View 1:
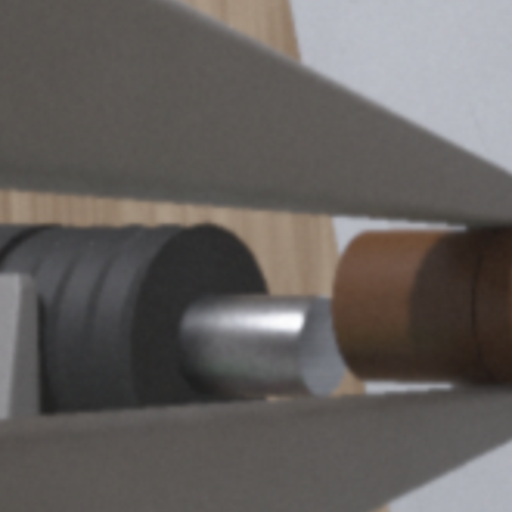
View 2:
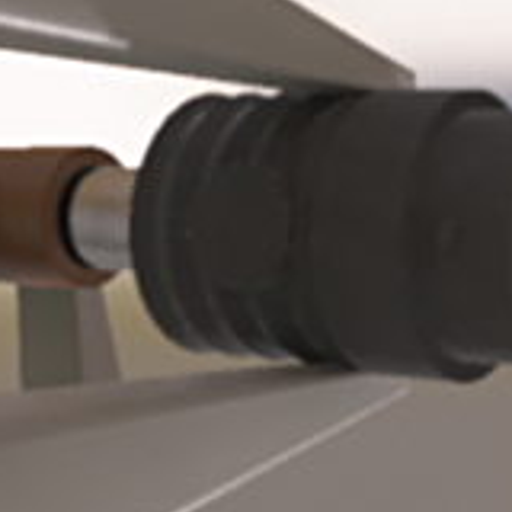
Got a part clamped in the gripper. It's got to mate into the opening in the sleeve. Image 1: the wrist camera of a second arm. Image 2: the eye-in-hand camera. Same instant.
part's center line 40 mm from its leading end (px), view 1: [54, 341]
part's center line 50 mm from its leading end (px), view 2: [475, 235]
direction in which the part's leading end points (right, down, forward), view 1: [0.92, 0.00, -0.39]
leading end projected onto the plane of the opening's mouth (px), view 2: [65, 216]
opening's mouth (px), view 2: [91, 216]
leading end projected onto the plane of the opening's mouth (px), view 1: [371, 347]
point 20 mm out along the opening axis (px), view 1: [228, 305]
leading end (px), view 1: [324, 346]
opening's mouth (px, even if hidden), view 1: [371, 306]
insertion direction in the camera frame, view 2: [-0.85, -0.01, 0.53]
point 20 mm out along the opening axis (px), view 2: [220, 220]
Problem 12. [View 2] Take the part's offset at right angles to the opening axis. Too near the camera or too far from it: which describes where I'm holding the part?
Too near the camera.
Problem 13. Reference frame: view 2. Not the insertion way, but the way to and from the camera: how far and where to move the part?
4.8 mm farther from the camera
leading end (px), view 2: [104, 217]
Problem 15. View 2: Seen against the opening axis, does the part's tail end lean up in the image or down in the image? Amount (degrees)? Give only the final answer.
down, 1 deg
